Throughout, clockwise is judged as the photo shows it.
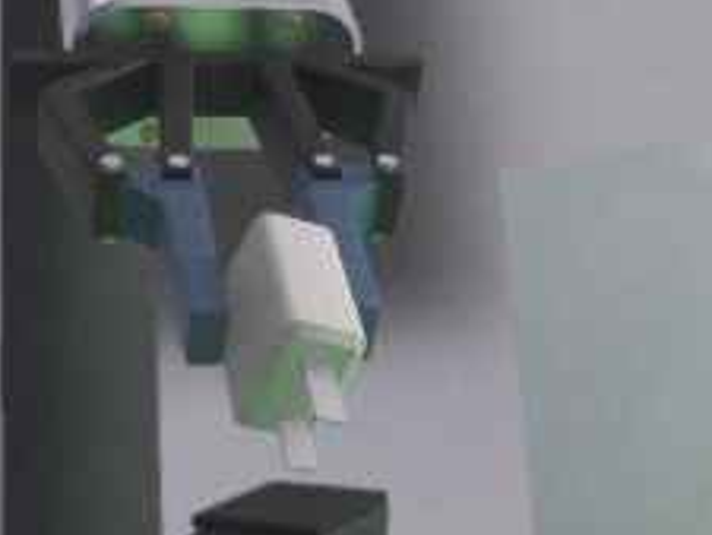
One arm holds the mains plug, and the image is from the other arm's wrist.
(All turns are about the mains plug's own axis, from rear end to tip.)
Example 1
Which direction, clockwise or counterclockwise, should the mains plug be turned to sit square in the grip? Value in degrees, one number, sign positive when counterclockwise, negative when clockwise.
18
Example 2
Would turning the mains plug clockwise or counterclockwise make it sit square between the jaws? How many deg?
Counterclockwise, 18 degrees
